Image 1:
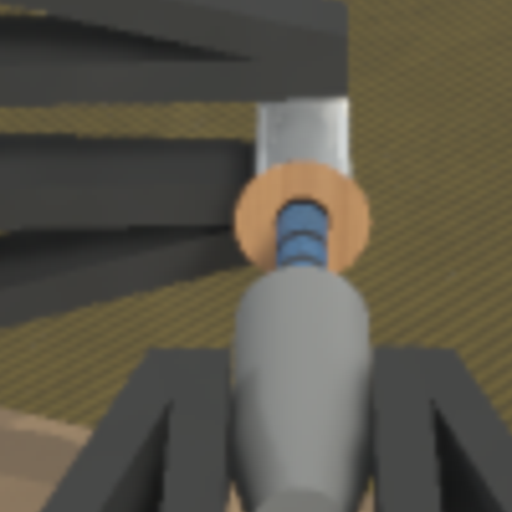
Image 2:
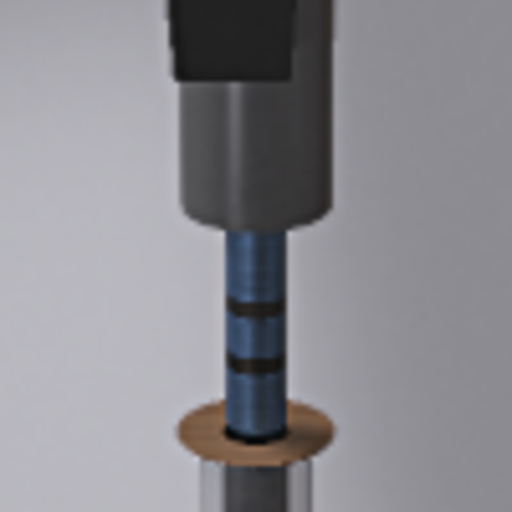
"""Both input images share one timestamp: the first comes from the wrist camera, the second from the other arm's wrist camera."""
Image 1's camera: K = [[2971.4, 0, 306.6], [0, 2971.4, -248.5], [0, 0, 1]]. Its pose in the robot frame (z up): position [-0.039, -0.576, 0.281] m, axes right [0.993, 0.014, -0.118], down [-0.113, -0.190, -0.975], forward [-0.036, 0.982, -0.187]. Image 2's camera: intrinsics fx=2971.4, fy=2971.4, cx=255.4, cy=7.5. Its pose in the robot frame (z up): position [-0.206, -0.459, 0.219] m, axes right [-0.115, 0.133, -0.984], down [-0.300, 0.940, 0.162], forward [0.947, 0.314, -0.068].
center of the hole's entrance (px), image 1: [302, 221]
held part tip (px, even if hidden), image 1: [302, 223]
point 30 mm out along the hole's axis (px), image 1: [303, 459]
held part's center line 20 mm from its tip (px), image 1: [301, 373]
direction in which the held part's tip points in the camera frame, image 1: [0.00, -0.32, 0.95]
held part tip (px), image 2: [256, 429]
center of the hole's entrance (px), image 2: [255, 431]
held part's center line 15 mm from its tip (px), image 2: [256, 187]
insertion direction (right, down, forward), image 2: [0.00, 0.95, 0.30]
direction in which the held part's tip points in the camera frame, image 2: [0.00, 0.95, 0.31]
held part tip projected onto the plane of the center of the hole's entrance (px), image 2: [256, 431]
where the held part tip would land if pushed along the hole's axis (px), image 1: [302, 222]
